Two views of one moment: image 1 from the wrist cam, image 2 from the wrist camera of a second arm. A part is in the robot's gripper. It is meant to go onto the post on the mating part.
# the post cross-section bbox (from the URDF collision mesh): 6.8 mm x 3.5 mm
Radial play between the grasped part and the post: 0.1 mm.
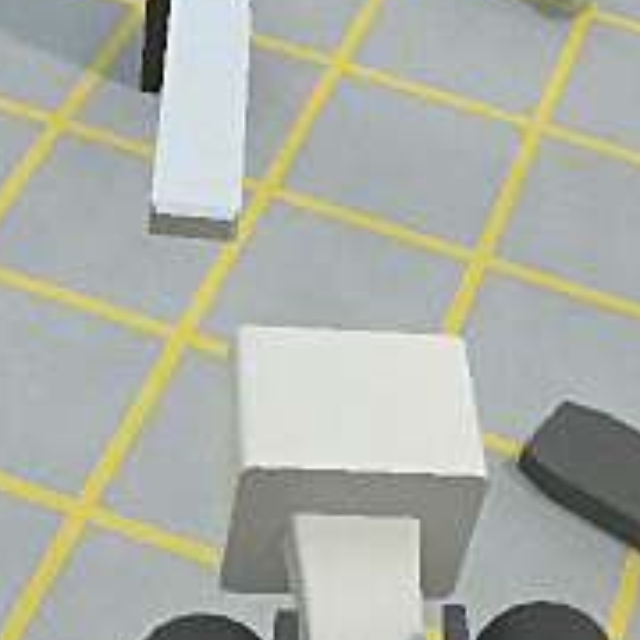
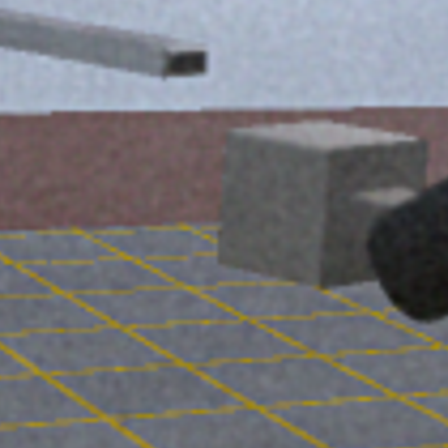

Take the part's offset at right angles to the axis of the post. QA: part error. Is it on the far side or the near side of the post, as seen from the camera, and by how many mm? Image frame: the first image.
Far side, 16.3 mm
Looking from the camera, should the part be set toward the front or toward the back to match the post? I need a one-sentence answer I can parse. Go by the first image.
It should be set toward the front.
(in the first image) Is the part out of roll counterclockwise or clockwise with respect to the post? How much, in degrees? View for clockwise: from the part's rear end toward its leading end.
1° clockwise
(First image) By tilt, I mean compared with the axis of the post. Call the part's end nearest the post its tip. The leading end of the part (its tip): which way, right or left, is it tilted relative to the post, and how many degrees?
Left, 5°
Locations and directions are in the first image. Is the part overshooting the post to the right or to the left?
right
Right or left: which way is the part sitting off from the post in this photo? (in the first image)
right
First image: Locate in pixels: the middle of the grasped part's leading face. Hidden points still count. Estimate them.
(335, 393)
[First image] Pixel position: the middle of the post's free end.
(193, 227)
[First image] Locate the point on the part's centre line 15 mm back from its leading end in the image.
(351, 539)
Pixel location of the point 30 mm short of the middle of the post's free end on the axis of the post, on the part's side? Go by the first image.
(170, 538)
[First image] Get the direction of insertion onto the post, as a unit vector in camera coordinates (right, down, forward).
[0.02, -0.71, 0.70]
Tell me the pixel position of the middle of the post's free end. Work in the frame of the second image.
(189, 61)
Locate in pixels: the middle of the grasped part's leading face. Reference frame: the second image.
(271, 190)
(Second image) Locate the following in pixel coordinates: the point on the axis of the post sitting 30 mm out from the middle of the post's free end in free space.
(399, 99)
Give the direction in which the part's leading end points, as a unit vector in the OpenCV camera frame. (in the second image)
[-0.74, -0.12, 0.67]
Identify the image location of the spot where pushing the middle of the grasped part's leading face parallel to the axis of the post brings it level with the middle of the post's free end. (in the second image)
(260, 188)
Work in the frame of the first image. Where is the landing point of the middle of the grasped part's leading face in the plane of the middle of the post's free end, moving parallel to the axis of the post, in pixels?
(335, 378)
